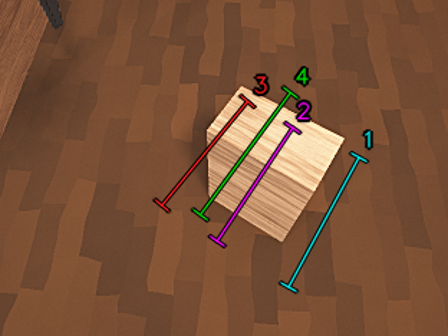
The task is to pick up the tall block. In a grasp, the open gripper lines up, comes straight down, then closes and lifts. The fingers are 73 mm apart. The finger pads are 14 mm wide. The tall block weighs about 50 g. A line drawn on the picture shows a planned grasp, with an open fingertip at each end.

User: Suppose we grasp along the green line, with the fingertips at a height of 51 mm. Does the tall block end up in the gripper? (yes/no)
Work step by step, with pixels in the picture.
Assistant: Open fingertips: (200, 214) and (290, 92)
Way in: clear.
The fingers overlap it by 20 mm from their tips.
Width at the pads: 25 mm
Once gripped, the pads press on it head-on.
Weight: about 50 g
Center of mass: (264, 173), 9 mm horizontally from the middle of where it's gripped
The pads can hold that.
Answer: yes
